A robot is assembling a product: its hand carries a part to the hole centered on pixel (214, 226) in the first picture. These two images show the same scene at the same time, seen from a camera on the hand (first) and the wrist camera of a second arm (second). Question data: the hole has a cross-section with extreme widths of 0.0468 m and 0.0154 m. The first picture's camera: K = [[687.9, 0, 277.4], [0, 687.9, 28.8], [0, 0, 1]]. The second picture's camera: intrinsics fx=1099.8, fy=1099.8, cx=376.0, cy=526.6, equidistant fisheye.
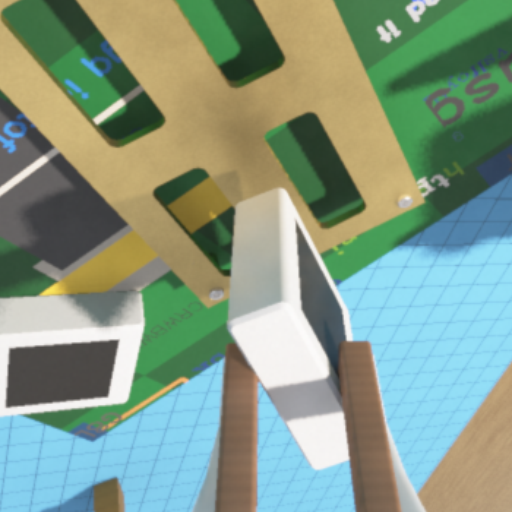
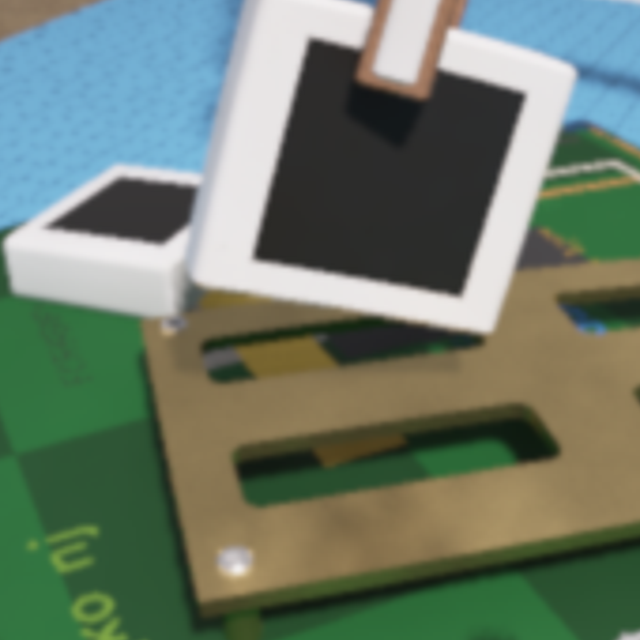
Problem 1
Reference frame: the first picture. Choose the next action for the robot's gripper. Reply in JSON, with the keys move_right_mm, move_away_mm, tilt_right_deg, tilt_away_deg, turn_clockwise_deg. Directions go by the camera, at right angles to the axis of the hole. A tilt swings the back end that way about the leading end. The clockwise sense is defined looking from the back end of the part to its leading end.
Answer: {"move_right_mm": -18.2, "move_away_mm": -0.1, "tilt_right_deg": 10, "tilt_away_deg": 16, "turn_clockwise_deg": -1}
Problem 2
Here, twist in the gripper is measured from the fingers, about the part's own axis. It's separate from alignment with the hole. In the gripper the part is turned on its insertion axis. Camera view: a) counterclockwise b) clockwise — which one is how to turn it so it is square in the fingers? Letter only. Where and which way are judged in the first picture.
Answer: b
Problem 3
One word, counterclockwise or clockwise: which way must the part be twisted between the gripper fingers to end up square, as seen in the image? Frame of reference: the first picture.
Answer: clockwise
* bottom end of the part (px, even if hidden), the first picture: (293, 260)
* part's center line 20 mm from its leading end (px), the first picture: (296, 317)
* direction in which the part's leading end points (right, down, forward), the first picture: [-0.02, -0.35, 0.94]
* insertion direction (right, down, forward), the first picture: [-0.24, -0.55, 0.80]
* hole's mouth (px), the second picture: (342, 342)
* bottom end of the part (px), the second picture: (338, 296)
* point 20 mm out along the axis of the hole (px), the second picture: (341, 233)
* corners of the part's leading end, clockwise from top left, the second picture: (187, 259), (460, 306), (487, 335), (197, 287)
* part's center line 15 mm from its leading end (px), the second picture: (366, 198)
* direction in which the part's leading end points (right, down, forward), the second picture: [-0.27, 0.84, 0.46]
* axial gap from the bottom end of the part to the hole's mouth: 18 mm
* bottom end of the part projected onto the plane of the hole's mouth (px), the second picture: (340, 401)
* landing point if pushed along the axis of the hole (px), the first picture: (277, 207)
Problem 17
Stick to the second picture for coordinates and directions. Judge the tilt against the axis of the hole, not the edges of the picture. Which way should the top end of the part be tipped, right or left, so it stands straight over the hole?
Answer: It should be tipped left.
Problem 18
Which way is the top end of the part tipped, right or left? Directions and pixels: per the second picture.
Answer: It's tipped right.
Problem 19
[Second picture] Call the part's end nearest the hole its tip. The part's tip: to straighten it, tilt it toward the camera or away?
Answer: Away, by 10.4°.
